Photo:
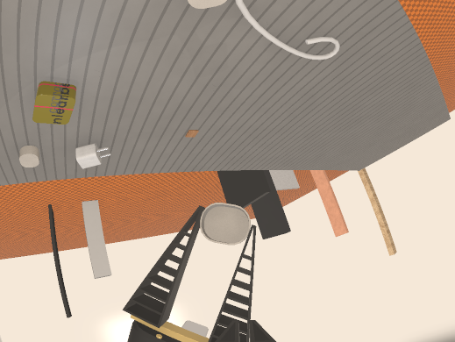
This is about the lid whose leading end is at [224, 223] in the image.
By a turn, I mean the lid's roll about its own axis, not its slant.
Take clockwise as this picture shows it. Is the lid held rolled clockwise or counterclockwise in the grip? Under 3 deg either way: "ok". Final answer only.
counterclockwise

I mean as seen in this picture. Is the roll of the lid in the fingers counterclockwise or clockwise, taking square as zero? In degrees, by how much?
counterclockwise, 10.9 deg

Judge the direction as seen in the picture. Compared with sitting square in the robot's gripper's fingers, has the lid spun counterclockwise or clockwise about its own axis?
counterclockwise

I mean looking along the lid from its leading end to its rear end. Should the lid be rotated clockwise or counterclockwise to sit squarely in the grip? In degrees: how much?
clockwise, 10.9 deg
